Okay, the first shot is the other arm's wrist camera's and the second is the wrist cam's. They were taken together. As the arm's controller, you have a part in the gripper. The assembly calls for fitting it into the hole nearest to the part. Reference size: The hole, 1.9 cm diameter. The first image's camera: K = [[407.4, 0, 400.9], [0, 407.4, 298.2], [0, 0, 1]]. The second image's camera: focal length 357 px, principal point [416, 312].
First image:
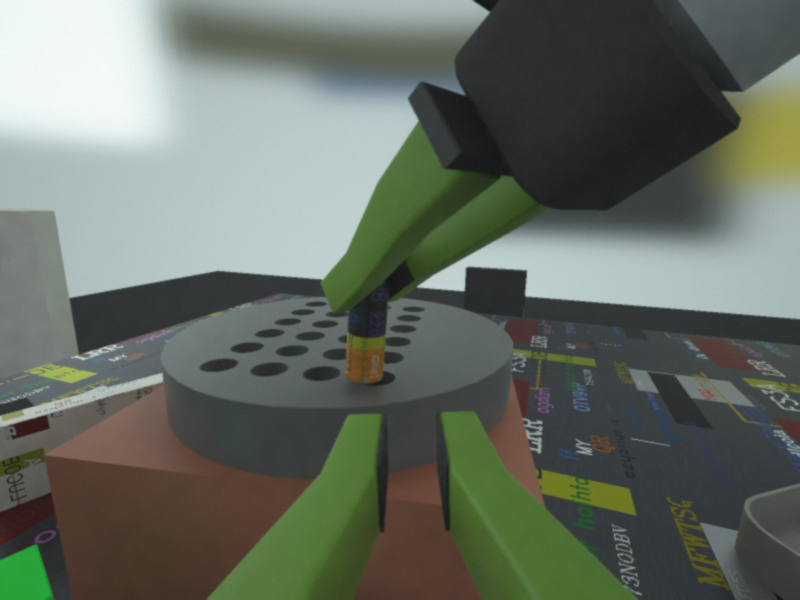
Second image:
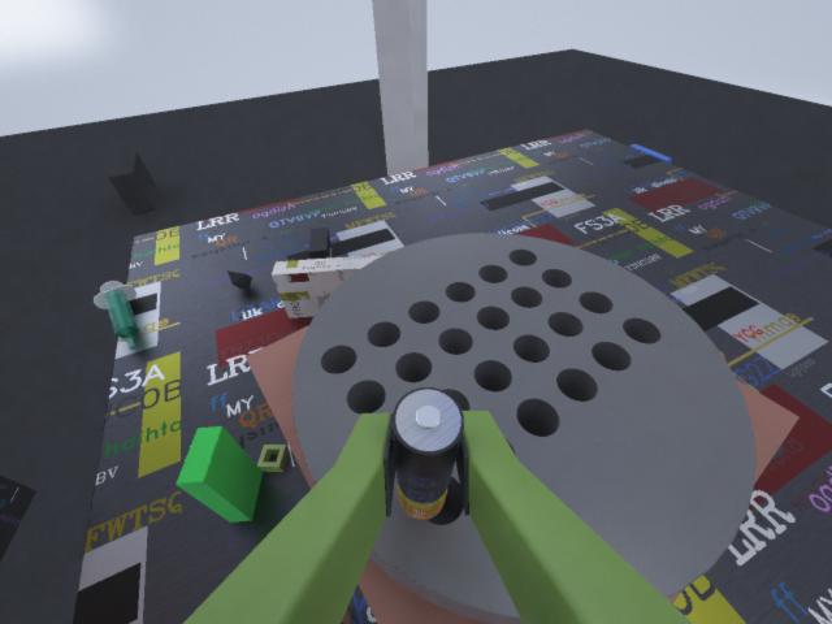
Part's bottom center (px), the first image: [363, 376]
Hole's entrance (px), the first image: [376, 377]
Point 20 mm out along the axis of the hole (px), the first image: [376, 339]
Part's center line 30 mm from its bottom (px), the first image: [367, 316]
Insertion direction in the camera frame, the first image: [-0.01, 0.98, 0.22]
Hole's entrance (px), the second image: [440, 497]
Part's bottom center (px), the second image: [421, 493]
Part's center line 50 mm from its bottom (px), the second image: [426, 442]
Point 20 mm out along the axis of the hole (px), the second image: [441, 478]
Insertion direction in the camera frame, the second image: [0.03, 0.70, 0.71]
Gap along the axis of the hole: 2.8 mm
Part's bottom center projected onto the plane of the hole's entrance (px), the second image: [421, 495]
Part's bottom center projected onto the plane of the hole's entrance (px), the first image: [364, 381]
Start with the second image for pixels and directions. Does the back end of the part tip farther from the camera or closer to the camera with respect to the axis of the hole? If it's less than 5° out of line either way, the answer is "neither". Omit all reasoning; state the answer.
neither
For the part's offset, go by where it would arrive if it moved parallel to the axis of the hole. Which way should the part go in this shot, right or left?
It should go right.
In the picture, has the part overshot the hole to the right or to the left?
It has overshot to the left.
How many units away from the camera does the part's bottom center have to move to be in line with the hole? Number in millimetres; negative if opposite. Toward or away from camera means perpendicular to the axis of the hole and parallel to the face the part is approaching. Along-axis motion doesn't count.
-0.6
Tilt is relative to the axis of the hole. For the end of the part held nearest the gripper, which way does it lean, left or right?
right
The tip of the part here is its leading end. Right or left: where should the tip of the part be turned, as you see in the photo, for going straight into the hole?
right
